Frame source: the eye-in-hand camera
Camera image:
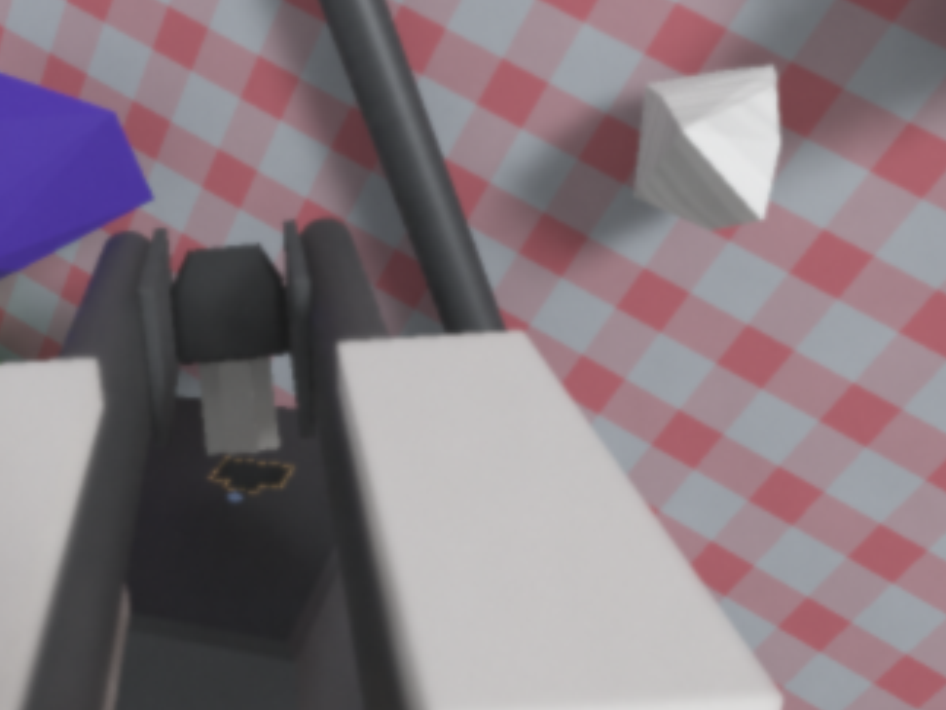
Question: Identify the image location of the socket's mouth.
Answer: (252, 472)
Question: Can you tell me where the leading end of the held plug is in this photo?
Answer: (243, 447)
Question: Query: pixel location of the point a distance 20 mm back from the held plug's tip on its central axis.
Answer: (231, 326)
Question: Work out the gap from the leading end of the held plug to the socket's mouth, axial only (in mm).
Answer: 6.4
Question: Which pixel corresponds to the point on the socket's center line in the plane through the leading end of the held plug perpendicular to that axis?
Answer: (249, 439)
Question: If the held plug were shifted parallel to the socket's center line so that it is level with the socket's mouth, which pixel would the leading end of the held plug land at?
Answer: (246, 481)
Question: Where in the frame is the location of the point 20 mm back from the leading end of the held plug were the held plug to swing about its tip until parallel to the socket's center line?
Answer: (235, 334)
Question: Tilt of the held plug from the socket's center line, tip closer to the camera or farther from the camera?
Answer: closer
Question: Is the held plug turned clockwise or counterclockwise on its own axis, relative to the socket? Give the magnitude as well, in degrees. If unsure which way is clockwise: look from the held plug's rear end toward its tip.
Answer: 21° counterclockwise
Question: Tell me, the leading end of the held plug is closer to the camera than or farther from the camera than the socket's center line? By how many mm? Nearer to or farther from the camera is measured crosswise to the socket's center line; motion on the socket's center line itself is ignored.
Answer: 2.8 mm closer
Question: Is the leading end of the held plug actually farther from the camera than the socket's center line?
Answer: no
